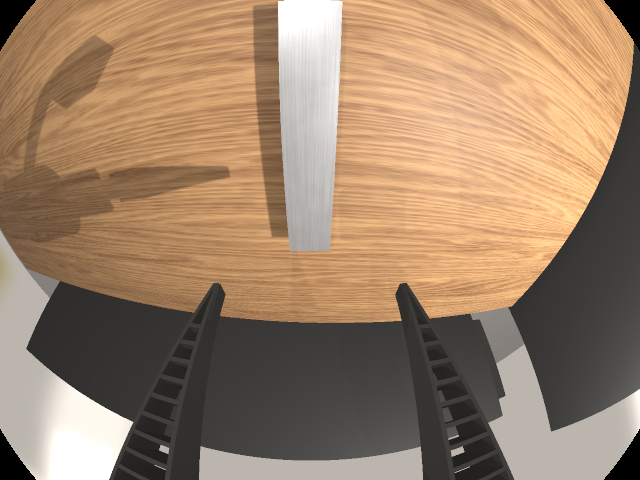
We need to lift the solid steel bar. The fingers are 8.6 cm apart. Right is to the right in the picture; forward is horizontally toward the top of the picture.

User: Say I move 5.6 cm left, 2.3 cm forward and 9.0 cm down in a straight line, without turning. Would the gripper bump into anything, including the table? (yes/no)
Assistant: no
